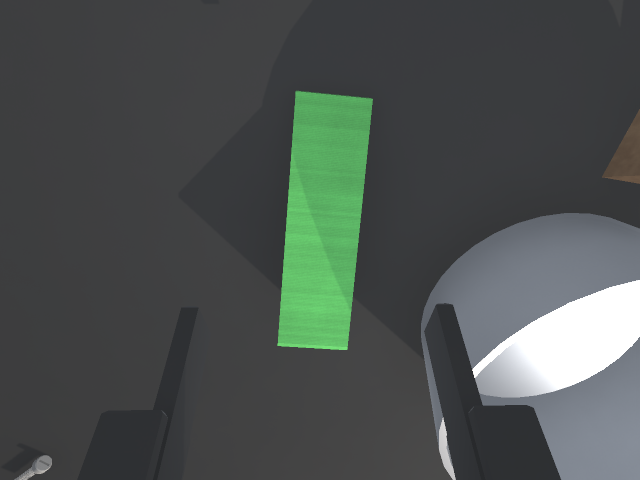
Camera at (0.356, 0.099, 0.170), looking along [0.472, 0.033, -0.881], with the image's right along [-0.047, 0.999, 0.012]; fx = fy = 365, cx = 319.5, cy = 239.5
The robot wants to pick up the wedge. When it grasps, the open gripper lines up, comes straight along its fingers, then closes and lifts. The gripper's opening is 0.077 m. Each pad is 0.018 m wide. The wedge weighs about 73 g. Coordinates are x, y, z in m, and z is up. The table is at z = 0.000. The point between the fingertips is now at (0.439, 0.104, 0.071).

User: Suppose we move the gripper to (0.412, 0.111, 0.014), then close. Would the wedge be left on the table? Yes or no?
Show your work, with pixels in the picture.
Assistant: Open fingertips: (249, 185) and (420, 184)
Their height above the table: 0.014 m
Way in: clear.
The fingers overlap it by 0.011 m from their tips.
Width at the pads: 0.034 m
Once gripped, the pads press on it about 10° from head-on.
Weight: about 73 g
Center of mass: (319, 249)
The pads can hold that.
Answer: No

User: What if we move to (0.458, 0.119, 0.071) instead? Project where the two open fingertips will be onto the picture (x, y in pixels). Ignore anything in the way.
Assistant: (252, 357) and (459, 354)

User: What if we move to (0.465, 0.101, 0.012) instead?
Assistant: (235, 281) and (382, 279)

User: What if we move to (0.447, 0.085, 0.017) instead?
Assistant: (197, 255) and (357, 253)

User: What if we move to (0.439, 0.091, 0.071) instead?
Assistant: (167, 316) and (391, 314)

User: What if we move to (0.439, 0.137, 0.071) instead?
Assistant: (302, 320) and (522, 317)

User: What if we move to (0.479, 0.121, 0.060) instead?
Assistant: (264, 374) and (445, 372)
